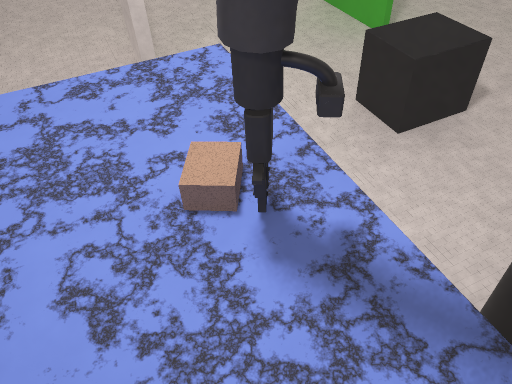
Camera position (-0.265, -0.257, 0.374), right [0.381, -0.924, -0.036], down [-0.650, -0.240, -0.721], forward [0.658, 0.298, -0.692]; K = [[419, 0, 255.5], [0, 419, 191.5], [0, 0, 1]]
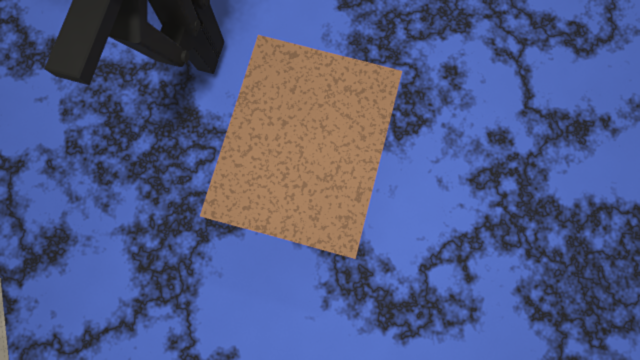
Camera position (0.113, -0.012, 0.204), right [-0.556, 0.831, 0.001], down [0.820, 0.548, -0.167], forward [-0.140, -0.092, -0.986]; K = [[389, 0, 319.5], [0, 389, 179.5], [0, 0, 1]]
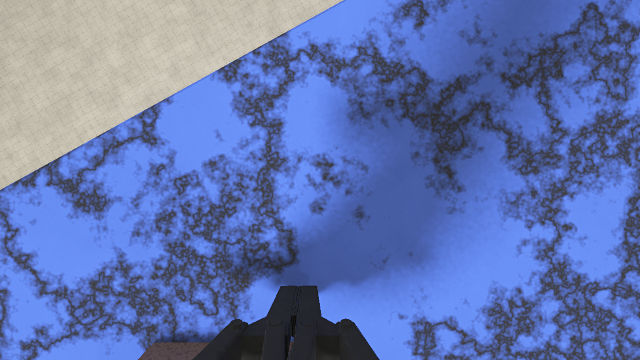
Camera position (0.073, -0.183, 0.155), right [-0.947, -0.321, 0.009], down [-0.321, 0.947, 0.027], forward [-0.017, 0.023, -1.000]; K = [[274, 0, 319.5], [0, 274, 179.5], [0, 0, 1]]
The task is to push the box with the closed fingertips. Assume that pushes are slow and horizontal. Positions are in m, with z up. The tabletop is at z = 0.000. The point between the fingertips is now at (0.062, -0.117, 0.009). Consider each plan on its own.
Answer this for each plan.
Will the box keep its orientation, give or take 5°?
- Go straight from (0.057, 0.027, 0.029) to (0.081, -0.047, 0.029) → Yes.
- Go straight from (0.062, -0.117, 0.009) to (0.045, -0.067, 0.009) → No.
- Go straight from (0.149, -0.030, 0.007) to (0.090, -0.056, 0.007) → No.
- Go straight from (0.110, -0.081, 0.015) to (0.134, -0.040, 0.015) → No.
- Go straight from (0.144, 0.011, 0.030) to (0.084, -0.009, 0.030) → No.
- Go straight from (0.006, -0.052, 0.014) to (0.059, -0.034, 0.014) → No.
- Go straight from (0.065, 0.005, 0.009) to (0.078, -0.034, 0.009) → Yes.
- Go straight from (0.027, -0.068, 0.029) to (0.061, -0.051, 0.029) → Yes.
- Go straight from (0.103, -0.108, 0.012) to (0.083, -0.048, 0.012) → Yes.
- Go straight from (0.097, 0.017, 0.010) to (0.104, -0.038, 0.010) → No.
